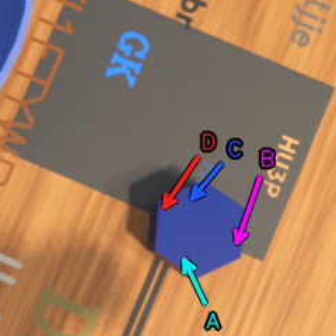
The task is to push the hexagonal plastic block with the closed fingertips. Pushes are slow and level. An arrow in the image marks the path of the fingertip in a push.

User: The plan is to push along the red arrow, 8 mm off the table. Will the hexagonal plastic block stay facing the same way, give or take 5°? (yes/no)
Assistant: no
